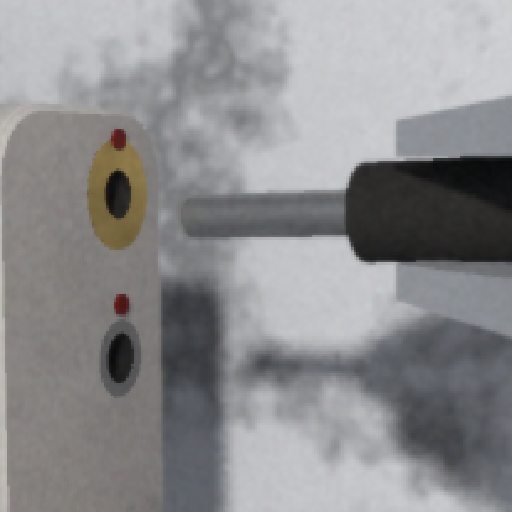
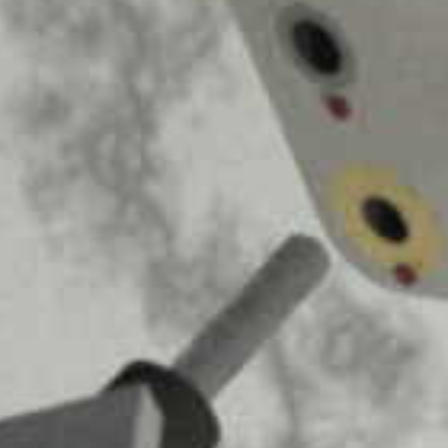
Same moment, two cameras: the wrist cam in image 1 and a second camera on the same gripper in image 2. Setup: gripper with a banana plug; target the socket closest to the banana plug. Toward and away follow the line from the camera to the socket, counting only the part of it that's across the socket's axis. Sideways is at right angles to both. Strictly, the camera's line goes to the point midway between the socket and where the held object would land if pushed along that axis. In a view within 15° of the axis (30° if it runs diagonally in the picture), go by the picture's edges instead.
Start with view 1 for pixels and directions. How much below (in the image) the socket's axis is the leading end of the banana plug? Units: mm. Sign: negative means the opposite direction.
2
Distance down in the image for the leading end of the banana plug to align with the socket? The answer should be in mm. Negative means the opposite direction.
-2
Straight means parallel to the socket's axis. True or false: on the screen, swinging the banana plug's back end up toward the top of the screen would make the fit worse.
True
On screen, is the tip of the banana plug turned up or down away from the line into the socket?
down
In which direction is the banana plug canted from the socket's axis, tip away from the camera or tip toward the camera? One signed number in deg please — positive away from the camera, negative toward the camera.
4
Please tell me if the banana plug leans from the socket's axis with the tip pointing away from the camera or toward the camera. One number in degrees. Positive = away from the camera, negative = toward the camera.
4
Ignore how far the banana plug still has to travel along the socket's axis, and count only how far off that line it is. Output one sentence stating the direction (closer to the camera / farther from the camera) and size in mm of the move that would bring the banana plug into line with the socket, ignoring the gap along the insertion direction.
Move it 1 mm closer to the camera.
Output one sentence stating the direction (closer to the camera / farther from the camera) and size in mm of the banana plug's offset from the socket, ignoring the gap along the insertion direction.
The banana plug is 1 mm farther from the camera.
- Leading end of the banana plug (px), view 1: (188, 216)
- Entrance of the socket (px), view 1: (118, 194)
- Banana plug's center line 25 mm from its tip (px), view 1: (443, 210)
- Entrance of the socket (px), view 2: (385, 219)
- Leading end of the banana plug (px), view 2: (312, 249)
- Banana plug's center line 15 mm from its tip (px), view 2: (195, 378)
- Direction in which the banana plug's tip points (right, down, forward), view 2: [0.49, -0.64, 0.59]
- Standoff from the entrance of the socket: 7 mm
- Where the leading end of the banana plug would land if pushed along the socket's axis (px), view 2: (368, 196)
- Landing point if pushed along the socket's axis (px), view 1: (122, 216)
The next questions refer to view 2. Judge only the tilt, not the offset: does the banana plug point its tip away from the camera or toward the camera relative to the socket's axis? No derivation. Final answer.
Away
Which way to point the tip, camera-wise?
Toward the camera.
